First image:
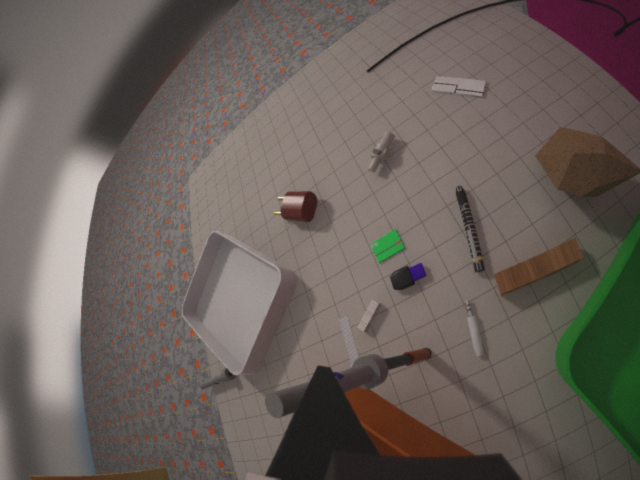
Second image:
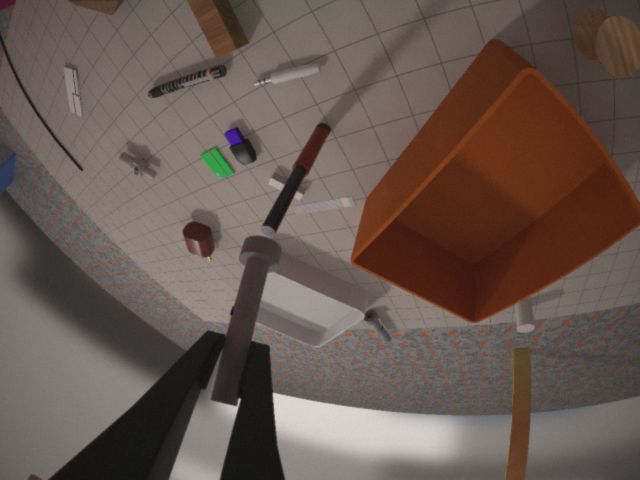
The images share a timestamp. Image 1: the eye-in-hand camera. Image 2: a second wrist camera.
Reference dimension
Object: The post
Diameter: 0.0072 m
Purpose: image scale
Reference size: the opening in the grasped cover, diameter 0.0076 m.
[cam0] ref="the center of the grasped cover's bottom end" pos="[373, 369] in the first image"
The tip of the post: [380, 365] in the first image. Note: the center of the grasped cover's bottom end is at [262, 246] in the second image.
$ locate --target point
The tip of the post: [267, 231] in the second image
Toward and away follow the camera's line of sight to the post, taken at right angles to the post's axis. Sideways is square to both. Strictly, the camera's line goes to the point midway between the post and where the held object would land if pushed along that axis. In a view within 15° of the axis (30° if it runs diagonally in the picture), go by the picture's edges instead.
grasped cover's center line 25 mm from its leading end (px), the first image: [345, 381]
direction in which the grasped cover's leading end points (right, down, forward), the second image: [0.14, -0.82, 0.55]
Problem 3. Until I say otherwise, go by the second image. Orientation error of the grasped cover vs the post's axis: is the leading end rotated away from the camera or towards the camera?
towards
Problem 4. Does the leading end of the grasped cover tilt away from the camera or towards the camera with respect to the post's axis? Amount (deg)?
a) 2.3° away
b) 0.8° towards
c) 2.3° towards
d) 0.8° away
c
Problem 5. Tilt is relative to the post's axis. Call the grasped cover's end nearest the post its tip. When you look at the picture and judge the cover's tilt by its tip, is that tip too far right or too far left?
The tip is too far left.
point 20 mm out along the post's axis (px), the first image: [364, 369]
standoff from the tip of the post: 9 mm
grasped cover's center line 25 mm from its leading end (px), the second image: [248, 298]
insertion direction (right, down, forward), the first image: [0.58, 0.26, 0.77]
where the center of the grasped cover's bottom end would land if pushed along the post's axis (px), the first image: [380, 367]
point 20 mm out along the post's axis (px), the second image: [250, 265]
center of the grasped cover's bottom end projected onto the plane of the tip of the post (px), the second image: [270, 231]
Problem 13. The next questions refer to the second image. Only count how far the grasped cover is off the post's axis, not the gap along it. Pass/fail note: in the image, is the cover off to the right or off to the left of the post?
Off to the right
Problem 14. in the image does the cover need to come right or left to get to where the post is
left
